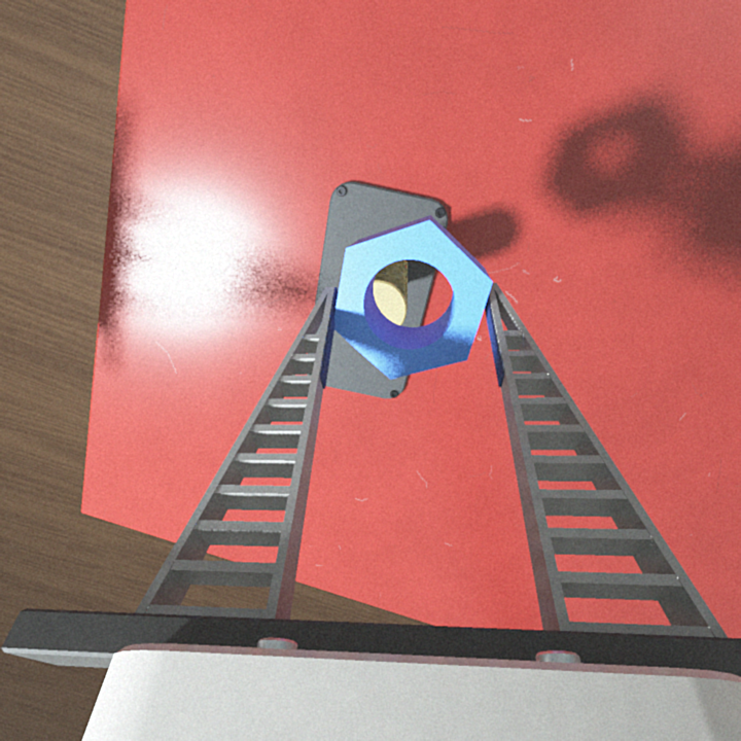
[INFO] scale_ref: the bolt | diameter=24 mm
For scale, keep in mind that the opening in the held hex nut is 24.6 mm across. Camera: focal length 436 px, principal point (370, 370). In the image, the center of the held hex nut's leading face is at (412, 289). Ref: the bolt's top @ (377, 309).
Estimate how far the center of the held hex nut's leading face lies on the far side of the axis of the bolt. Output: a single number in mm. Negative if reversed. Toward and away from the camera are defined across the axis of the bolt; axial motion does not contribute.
-18.2
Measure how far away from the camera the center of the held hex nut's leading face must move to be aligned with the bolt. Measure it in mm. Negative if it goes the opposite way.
18.2
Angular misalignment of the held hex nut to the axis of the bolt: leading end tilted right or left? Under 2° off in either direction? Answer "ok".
right
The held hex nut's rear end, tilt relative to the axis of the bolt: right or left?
left
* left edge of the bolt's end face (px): (350, 307)
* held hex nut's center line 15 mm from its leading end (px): (409, 301)
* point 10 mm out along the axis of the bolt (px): (375, 318)
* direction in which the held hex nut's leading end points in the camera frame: [0.14, -0.39, 0.91]
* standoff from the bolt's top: 32.1 mm
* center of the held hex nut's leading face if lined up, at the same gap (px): (371, 339)
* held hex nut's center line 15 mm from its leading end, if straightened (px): (413, 303)
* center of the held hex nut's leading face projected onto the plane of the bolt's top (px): (411, 266)
